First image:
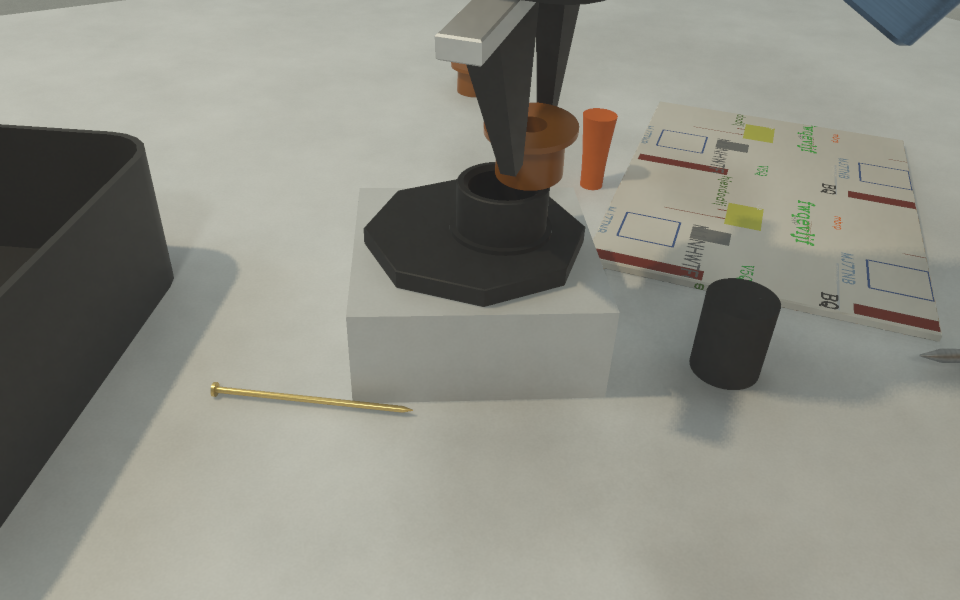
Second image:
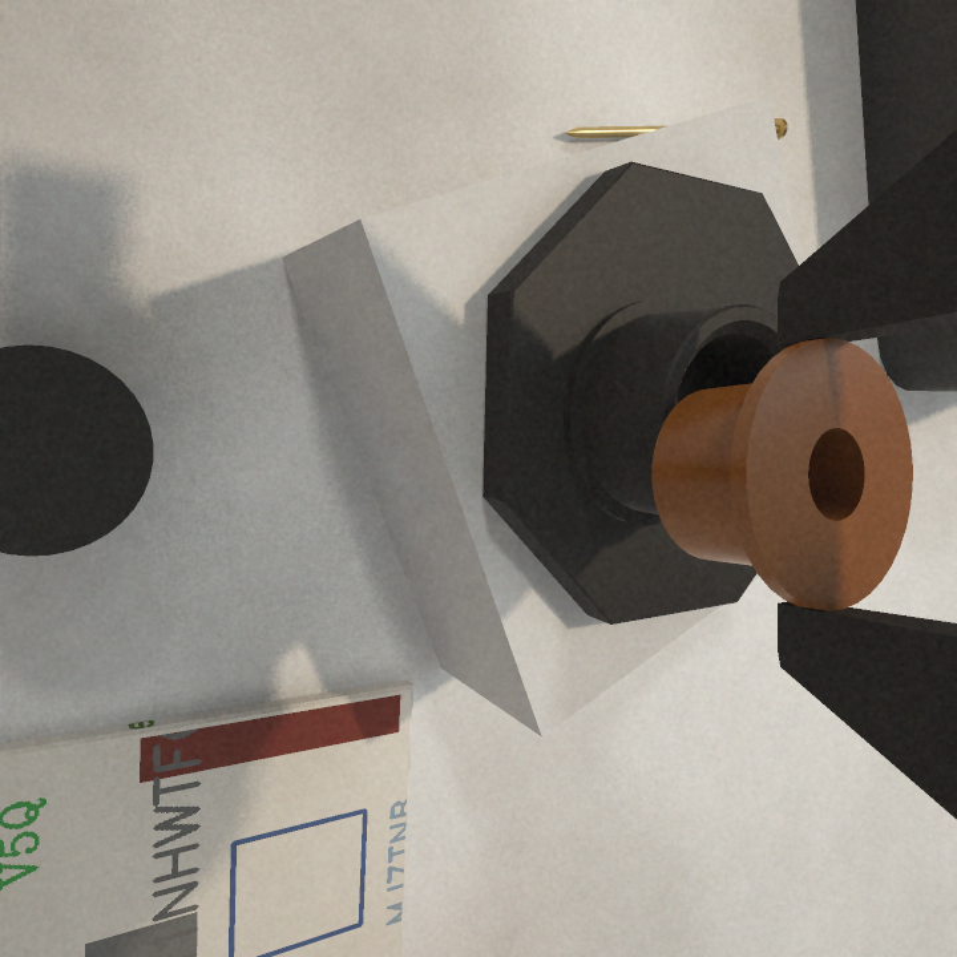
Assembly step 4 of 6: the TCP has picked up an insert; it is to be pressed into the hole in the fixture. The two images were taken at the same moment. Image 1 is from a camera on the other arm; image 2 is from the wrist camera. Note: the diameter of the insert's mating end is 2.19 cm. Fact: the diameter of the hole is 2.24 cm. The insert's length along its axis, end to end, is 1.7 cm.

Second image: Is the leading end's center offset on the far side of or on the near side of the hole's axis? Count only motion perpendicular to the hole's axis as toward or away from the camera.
Near side
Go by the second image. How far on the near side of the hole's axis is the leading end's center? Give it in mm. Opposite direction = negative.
5.8
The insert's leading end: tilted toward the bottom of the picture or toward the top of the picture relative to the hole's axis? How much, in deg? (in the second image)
6° down
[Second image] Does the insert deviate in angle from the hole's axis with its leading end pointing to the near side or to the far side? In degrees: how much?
0°
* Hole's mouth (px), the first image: [503, 181]
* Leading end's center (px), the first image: [529, 172]
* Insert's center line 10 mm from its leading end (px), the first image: [530, 144]
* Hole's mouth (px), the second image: [743, 418]
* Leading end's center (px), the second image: [714, 474]
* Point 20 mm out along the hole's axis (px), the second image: [891, 425]
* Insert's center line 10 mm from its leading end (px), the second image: [782, 474]
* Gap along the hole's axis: 1.3 mm
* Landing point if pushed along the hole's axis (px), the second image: [707, 473]
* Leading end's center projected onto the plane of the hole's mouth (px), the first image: [528, 175]
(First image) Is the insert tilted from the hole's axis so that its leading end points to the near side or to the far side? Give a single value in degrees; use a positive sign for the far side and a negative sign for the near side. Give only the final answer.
6
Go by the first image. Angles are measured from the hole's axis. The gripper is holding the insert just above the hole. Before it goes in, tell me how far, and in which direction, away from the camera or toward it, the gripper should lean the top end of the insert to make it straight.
6 degrees, away from the camera
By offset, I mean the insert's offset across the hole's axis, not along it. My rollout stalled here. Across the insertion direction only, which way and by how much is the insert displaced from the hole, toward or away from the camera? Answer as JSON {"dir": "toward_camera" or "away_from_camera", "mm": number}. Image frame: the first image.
{"dir": "away_from_camera", "mm": 5.4}
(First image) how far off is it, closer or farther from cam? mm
farther, 5.4 mm
